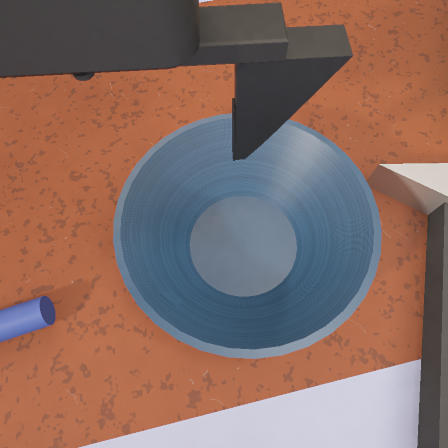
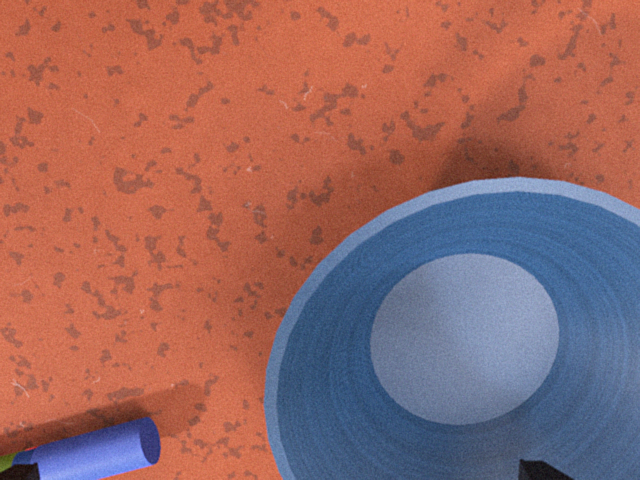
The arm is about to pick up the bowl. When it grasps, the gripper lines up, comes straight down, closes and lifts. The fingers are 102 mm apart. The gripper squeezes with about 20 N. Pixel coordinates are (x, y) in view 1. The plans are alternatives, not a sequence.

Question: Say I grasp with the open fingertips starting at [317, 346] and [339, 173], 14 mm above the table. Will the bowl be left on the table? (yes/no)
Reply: yes

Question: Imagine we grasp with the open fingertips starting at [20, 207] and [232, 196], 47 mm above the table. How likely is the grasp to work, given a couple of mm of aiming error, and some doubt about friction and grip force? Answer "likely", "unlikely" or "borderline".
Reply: unlikely
